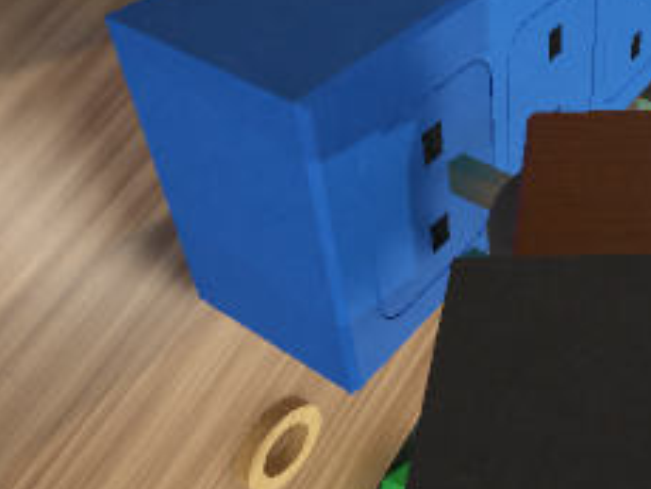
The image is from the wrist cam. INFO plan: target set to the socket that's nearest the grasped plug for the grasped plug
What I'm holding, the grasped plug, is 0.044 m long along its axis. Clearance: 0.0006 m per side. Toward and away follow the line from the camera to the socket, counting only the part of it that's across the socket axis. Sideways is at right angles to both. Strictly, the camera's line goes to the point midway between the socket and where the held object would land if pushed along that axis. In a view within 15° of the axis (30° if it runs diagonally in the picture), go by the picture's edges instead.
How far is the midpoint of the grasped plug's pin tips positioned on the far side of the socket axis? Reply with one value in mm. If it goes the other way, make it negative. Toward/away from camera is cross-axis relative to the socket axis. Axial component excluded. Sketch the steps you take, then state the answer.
Tip at [460, 219], socket at [436, 190]
Gap along the axis ≈ 4.7 mm
Pushed straight in, it lands at [440, 209]
Its miss has a component of 12.1 px away from the camera
Scale that way ≈ 2.66 px/mm
Offset = 12.1 / 2.66 = 4.5 mm
Answer: +4.5
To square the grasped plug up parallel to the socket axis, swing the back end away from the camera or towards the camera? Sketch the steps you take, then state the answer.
If it were straight, the grasped plug would be seen about 63° from end-on
It's seen about 55° from end-on
Its back end leans 63 - 55 = 8° towards the camera, so its tip points away from the camera
Answer: away
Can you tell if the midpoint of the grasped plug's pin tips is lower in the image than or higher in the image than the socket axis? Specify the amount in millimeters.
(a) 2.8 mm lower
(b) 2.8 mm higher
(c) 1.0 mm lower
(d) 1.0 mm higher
a
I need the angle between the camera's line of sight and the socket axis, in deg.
60
